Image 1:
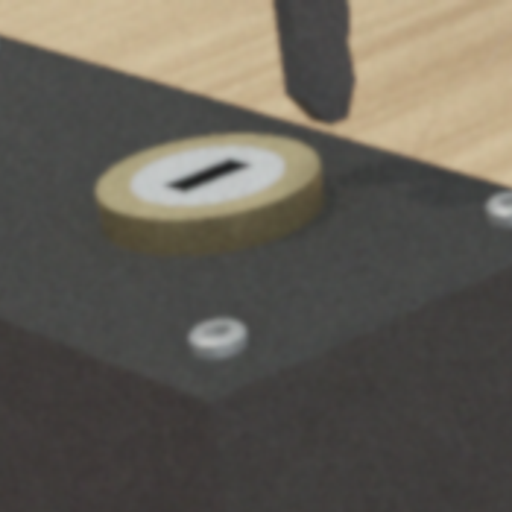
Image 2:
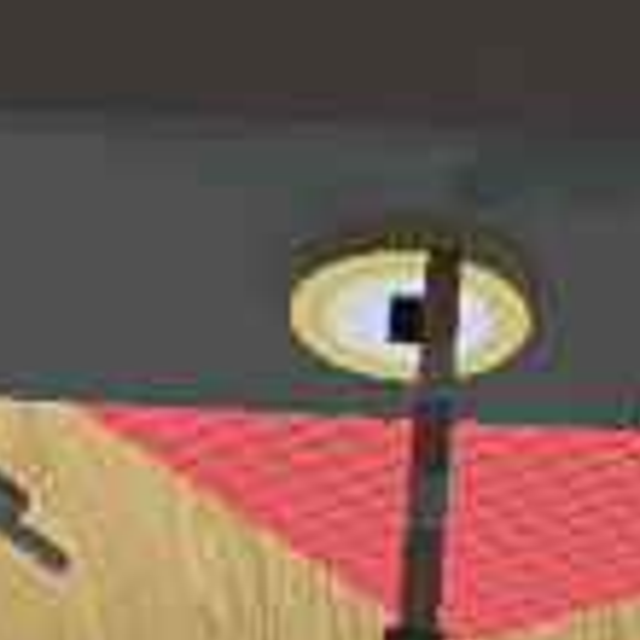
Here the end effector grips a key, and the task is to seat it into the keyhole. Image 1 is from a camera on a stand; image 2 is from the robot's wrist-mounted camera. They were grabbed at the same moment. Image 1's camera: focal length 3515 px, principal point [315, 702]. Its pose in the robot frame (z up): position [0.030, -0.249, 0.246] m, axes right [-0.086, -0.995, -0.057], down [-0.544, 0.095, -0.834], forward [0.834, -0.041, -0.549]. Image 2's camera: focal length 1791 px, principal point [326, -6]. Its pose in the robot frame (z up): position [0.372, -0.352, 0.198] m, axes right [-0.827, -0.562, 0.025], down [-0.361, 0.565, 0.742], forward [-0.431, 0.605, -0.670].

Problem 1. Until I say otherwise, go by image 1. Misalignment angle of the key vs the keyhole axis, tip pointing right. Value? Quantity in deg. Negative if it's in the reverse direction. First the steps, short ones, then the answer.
Tip at [330, 120]
10 mm back along its center line: [314, 3]
If it were straight, that would be at [315, 5]
The difference has a component of 1.1 px left
At about 12.14 px/mm, that's 1.1 / 12.14 = 0.1 mm
Its back end leans asin(0.1 / 10) = 1° that way, so its tip points right
Answer: 1

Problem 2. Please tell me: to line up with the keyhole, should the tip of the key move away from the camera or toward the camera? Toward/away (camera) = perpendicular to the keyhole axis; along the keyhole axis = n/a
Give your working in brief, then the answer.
Image 1: tip at [330, 120], keyhole at [207, 175]
Image 2: tip at [445, 257], keyhole at [409, 319]
Let g be the gap along the axis, d the offset away from image 1's camera, and s the offset to the right in image 1
s ≈ 10.7 mm
In image 1 it looks 3.2 mm out along the axis: 0.94 g + 0.35 d - 0.01 s = 3.2
In image 2 it looks 2.4 mm across the axis (right is positive): -0.81 d + 0.59 s = 2.4
Solving: g = 1.7 mm, d = 4.8 mm
Answer: Toward

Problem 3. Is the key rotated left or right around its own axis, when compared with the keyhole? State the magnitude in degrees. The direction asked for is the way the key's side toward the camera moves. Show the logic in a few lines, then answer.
Across its tip, its midline runs from [320, 123] to [339, 116]
Matched to the keyhole, that would run from [320, 123] to [339, 116]
So it's rolled about 0°
Answer: 0°
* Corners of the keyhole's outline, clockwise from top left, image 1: [160, 186], [230, 157], [254, 165], [184, 194]
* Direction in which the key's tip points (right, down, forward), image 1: [0.13, 0.88, 0.45]
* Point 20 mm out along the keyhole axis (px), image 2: [398, 564]
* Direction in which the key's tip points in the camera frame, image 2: [0.11, -0.73, 0.67]
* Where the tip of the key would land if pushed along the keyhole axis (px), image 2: [445, 237]
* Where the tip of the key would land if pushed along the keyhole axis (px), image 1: [332, 138]

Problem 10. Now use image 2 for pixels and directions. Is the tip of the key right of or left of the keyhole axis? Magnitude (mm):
2.5 mm right
